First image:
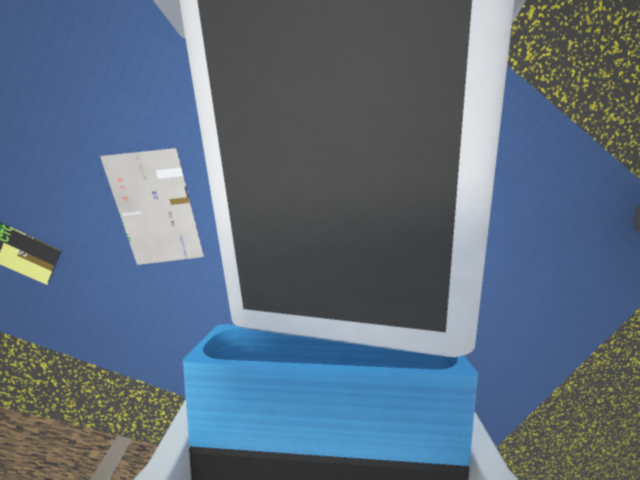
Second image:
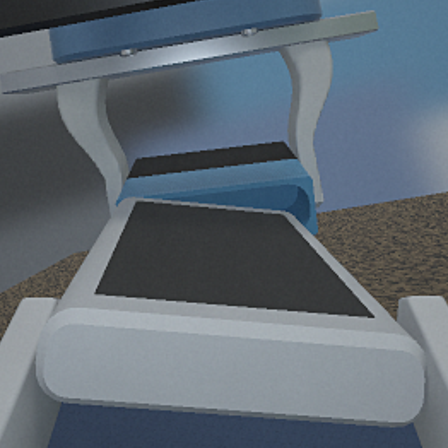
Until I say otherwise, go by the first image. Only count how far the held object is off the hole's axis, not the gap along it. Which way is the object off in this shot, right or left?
It's off to the right.
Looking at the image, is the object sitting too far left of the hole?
No
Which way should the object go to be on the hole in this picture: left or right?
left
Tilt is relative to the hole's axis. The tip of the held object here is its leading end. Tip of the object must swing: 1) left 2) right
1
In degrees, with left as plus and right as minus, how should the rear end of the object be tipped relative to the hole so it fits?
-3°
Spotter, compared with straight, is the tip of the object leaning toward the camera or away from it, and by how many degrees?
Away from the camera, 9°
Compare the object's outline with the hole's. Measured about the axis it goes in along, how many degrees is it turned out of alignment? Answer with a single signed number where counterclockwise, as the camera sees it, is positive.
-13 degrees
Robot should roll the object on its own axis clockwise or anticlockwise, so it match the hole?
anticlockwise
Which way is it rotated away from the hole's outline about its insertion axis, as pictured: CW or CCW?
CW
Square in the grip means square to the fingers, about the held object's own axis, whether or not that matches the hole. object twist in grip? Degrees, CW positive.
+7°
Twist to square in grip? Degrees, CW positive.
-7°
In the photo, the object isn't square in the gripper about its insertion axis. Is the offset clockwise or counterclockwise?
Clockwise
